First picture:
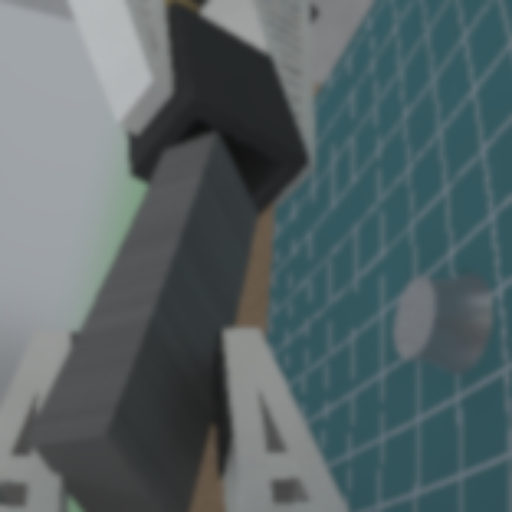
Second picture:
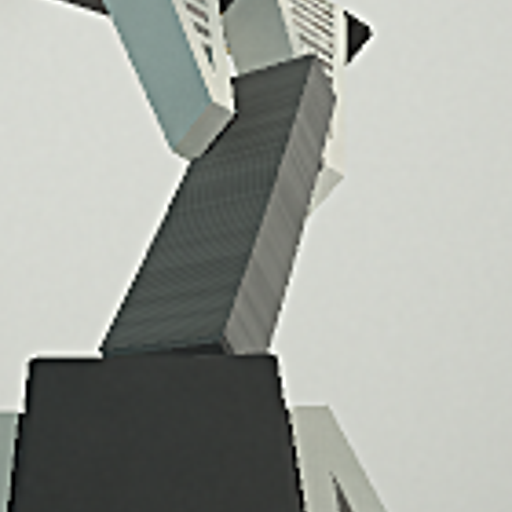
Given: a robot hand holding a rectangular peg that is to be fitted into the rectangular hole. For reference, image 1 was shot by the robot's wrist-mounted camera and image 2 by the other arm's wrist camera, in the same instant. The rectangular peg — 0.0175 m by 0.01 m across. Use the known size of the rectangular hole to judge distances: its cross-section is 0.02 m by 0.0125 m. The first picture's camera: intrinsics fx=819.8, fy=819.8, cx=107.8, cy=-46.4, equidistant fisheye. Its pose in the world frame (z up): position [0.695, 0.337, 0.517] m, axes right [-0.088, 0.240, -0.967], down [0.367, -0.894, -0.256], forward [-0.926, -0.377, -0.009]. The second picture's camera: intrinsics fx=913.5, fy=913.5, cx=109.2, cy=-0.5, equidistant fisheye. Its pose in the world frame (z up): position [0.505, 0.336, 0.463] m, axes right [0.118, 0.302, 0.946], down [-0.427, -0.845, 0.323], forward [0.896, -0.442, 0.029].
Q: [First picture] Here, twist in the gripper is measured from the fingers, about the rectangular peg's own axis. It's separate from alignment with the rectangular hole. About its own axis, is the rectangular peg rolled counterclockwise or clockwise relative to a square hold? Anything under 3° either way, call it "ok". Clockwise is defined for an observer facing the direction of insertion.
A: counterclockwise
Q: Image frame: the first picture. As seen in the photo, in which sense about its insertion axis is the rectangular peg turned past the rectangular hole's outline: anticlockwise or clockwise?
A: clockwise
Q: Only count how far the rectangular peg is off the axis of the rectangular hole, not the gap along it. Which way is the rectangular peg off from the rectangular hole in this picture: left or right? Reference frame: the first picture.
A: left
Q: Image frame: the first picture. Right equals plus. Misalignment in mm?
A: -2.0 mm
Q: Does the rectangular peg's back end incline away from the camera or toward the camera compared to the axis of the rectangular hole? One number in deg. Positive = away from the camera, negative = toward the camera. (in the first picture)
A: -13
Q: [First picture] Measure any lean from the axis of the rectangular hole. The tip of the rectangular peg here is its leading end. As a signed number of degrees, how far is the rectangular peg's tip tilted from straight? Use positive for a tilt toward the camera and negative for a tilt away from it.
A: -13°
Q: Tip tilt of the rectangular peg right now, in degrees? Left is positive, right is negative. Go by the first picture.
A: -14°
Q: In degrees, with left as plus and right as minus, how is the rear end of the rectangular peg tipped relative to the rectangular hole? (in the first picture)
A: +14°
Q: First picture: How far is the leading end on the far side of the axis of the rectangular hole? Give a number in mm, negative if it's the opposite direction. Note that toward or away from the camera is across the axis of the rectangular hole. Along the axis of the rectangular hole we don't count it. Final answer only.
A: -2.0
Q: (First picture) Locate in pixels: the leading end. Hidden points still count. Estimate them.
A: (212, 181)
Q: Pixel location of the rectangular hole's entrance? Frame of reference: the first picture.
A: (221, 168)
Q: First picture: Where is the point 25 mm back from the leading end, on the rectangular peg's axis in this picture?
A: (186, 261)
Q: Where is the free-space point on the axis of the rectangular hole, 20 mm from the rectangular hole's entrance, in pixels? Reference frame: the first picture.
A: (237, 244)
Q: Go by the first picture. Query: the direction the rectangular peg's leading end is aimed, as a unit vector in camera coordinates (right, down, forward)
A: [0.26, -0.23, 0.94]
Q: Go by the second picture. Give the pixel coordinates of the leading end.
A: (175, 374)
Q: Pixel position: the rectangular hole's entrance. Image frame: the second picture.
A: (152, 408)
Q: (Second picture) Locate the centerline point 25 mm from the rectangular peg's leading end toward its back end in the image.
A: (225, 245)
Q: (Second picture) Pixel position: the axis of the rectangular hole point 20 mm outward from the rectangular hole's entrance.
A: (149, 290)
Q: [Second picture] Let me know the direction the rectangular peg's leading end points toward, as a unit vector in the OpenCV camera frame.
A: [-0.34, 0.42, -0.84]
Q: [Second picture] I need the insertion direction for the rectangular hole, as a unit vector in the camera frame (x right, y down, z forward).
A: [-0.01, 0.46, -0.89]
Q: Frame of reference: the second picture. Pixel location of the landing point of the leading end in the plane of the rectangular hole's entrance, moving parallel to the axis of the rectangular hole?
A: (176, 408)
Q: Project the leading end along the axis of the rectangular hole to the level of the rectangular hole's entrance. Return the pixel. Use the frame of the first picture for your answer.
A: (209, 162)
